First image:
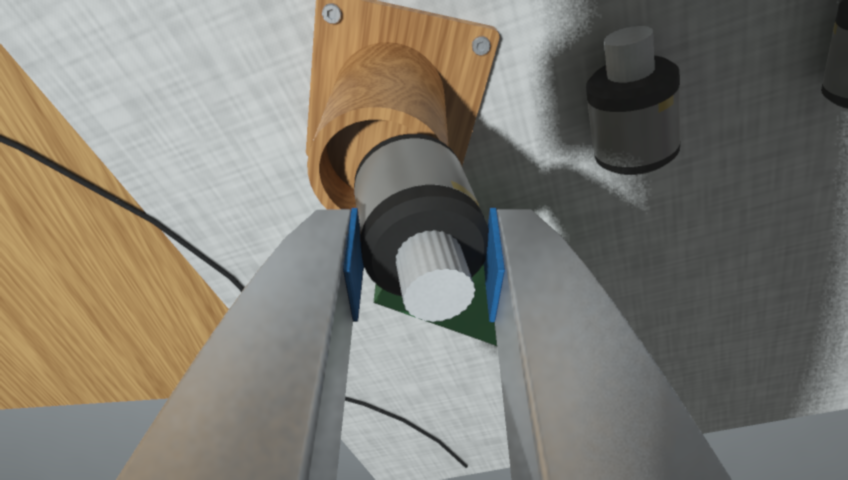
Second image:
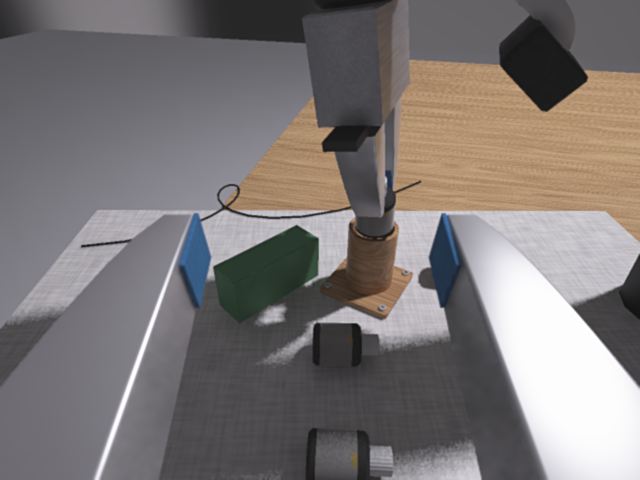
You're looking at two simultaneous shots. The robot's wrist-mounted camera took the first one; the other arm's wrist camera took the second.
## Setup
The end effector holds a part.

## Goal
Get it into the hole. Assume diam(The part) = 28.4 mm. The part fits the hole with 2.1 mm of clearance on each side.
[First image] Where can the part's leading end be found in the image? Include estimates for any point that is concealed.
(407, 179)
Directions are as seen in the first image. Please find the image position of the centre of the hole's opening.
(379, 175)
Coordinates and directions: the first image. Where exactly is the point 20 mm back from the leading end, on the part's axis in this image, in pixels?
(419, 224)
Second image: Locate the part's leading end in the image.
(373, 227)
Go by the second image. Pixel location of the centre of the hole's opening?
(373, 227)
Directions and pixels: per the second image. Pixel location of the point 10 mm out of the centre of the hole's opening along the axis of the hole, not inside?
(374, 216)
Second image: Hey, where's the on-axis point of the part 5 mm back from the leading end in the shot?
(374, 222)
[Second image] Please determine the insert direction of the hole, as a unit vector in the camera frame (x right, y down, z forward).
[-0.01, 0.82, 0.58]
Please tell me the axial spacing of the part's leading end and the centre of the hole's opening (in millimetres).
5
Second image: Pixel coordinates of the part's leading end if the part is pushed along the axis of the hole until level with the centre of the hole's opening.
(373, 232)
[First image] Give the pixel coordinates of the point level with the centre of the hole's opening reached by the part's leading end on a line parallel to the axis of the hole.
(408, 170)
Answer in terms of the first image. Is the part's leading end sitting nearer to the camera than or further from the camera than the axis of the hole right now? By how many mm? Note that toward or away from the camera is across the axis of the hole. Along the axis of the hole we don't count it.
2 mm nearer
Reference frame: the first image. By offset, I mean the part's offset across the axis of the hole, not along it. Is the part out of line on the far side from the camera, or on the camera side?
On the camera side, 2 mm.
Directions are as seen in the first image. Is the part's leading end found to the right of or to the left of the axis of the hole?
Right
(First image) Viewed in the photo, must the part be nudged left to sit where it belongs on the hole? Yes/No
Yes
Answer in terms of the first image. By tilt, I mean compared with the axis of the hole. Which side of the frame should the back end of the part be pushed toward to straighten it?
Left
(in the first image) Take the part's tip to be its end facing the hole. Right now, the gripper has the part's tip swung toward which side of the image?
Left
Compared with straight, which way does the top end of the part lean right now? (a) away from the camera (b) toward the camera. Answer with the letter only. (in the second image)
b
